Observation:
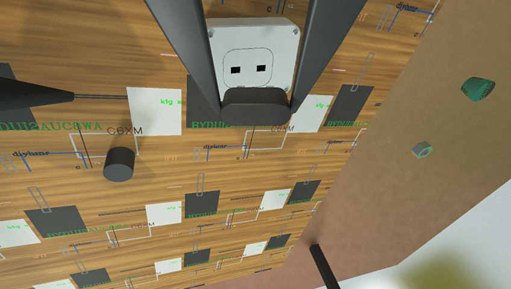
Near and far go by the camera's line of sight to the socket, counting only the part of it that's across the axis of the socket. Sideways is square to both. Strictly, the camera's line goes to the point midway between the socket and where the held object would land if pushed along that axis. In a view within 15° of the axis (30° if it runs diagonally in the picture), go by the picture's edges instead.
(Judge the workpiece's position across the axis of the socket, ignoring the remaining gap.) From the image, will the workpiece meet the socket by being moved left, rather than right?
No

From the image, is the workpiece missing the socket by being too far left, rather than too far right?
Yes

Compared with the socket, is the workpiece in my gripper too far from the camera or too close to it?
It's too far from the camera.

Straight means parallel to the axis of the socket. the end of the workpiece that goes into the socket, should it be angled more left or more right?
left

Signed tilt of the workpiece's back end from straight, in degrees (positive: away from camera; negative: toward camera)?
-12°
